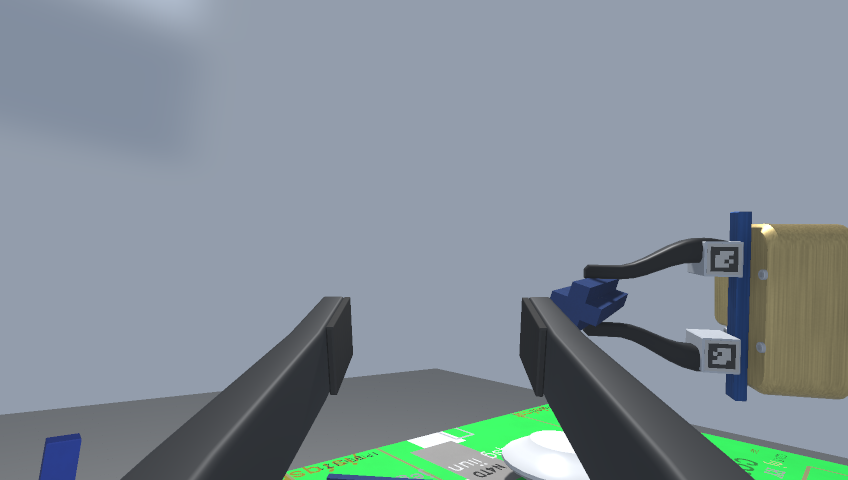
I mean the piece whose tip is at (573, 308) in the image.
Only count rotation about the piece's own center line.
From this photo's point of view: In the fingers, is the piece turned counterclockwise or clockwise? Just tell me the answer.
clockwise

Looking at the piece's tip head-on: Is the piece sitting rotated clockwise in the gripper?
yes

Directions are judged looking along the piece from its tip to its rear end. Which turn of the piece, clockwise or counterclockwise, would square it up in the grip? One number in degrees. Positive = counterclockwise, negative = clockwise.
16
